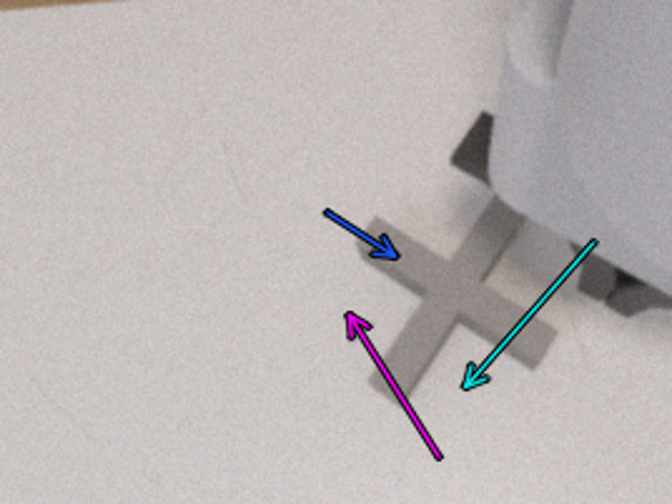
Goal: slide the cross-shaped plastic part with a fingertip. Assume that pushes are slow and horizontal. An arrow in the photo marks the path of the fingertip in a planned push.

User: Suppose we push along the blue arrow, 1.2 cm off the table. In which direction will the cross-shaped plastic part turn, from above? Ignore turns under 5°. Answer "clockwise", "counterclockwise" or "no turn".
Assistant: no turn
